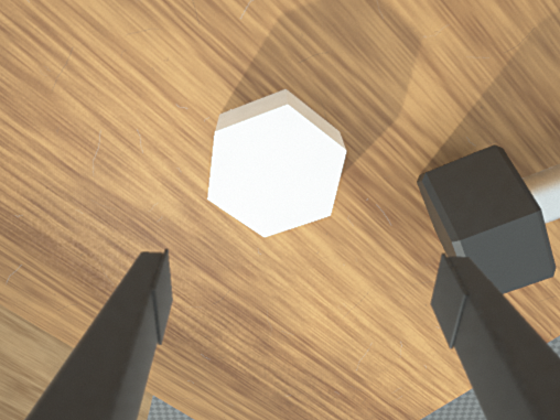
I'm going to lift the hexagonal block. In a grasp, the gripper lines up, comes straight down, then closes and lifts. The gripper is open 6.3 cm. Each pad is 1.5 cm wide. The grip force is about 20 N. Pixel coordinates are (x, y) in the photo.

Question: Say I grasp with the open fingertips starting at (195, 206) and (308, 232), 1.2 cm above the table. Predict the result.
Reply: It slips out as the fingers close.
